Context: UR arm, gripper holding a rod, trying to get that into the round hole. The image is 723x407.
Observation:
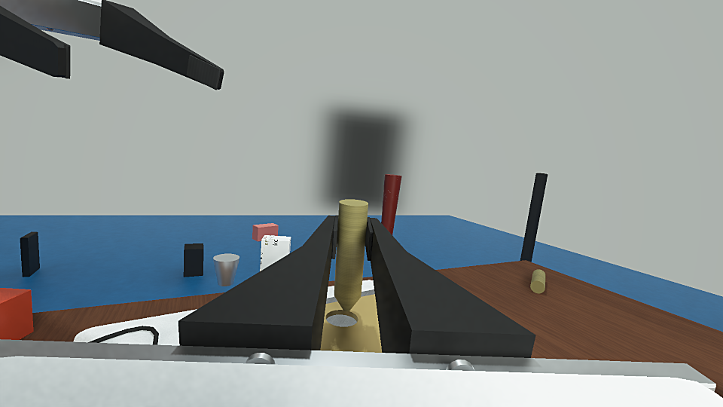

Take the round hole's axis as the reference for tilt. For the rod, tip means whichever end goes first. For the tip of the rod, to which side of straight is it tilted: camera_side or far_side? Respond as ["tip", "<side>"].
["tip", "far_side"]
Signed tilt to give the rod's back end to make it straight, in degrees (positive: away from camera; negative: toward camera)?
+4.3°
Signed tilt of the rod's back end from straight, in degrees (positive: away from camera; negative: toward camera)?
-4.3°
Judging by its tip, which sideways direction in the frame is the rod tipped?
Right
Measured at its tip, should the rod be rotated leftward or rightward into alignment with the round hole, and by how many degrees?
Leftward, 1.6°
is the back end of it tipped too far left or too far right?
left
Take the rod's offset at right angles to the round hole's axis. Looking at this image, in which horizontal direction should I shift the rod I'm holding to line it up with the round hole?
To the left.
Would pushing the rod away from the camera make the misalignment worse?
Yes
